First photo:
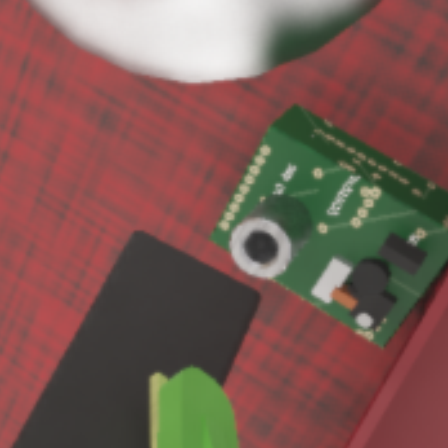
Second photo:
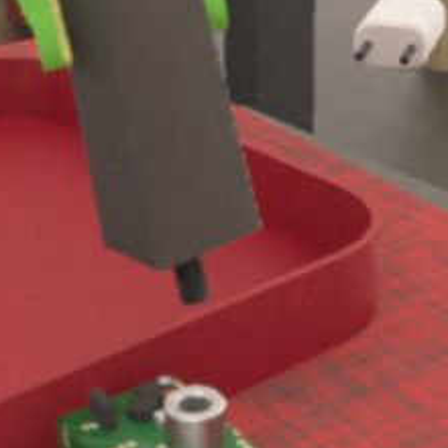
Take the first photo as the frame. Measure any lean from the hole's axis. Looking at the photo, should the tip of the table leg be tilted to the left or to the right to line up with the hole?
To the right.
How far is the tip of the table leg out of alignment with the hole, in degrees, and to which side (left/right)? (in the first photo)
10.8 degrees, left
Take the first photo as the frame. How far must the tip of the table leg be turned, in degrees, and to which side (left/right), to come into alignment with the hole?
10.8 degrees, right
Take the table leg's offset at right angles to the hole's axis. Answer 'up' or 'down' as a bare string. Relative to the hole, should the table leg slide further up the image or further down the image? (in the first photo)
down
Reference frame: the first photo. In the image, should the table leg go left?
No
